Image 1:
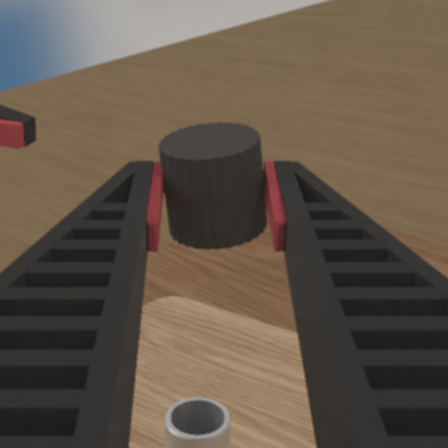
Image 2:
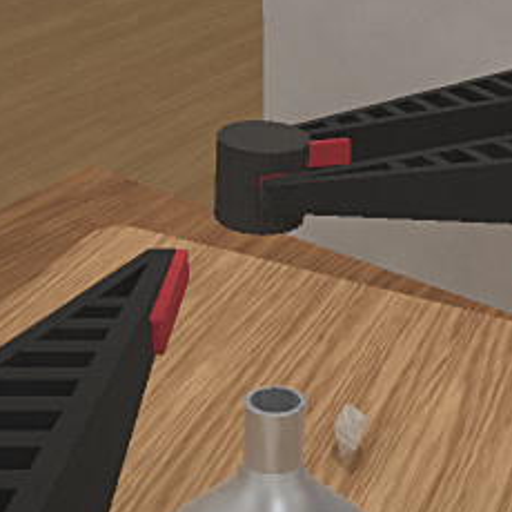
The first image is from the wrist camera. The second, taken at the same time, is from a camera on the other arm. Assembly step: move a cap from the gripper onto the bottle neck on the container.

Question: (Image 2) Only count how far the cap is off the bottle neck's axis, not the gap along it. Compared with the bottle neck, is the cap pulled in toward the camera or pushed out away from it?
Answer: Pushed out
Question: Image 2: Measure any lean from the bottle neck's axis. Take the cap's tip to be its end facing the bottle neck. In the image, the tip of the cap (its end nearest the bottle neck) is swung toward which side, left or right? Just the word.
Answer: left
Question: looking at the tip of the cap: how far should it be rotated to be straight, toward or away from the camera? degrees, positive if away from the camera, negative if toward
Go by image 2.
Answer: -5.6°
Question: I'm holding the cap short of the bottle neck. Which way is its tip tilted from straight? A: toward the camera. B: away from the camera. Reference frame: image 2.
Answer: B
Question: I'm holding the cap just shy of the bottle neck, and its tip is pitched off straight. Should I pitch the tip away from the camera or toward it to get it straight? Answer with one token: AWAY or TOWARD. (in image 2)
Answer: TOWARD
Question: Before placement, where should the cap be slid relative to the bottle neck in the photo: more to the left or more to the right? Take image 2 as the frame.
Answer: It should be slid more to the right.
